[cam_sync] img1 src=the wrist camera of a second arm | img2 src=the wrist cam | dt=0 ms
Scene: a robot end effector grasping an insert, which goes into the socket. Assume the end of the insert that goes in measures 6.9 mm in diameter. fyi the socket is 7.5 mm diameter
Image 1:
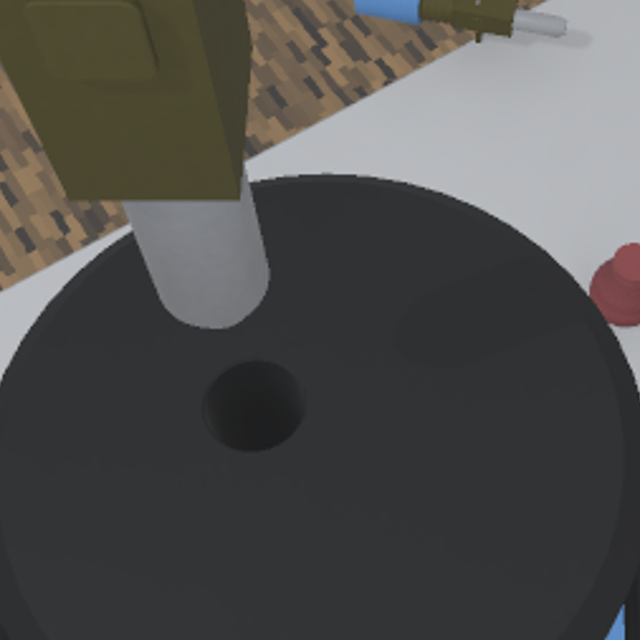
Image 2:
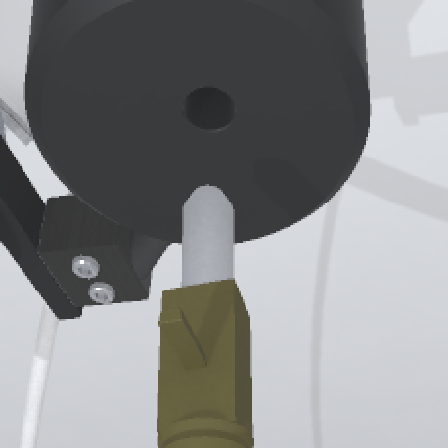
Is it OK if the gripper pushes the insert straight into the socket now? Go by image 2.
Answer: Yes. It's lined up and straight, so guide it straight in.
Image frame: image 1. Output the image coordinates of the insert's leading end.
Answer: (219, 297)
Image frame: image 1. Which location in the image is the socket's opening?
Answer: (254, 404)
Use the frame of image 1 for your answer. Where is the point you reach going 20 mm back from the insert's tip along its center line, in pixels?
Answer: (154, 91)
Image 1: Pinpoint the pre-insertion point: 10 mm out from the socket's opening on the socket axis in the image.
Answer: (235, 342)
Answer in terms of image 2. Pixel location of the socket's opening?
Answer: (209, 110)
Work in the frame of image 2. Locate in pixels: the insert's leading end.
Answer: (208, 197)
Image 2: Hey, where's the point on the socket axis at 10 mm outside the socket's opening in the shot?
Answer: (208, 164)
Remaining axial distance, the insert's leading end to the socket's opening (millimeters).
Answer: 16 mm
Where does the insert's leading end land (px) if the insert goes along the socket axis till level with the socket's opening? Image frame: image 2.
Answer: (209, 109)
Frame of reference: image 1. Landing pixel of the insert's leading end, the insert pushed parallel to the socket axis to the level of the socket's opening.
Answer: (252, 403)
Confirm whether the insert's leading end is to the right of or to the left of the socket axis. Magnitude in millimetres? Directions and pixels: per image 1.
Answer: 0 mm
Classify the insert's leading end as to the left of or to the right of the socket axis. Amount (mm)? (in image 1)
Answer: 0 mm
